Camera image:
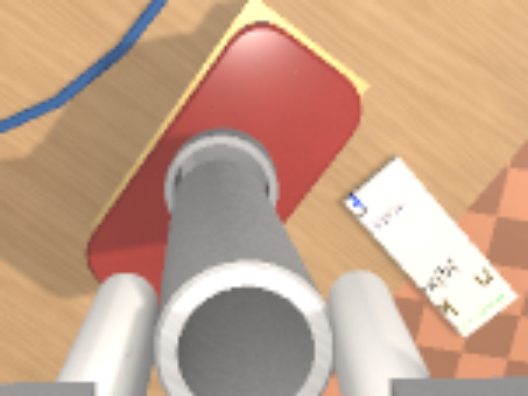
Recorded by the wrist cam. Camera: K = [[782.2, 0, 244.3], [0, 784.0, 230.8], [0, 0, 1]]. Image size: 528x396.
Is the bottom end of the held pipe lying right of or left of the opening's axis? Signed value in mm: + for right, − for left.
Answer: 0.1

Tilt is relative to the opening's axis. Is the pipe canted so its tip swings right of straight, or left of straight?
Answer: Left

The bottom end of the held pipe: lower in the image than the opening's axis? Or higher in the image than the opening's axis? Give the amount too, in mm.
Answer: Lower, 1.9 mm

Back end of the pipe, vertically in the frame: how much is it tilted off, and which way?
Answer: 3.5°, up

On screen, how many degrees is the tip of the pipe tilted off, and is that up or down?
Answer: 3.5°, down
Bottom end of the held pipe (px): (220,206)
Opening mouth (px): (221,192)
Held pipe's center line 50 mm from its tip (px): (228,251)
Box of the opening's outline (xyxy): [172, 144, 269, 238]
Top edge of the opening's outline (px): (220,143)
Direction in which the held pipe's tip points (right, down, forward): [-0.06, -0.22, 0.97]
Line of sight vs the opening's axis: 13.4°
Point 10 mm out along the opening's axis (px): (219,200)
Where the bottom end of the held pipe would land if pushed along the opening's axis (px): (221,198)
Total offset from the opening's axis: 1.9 mm
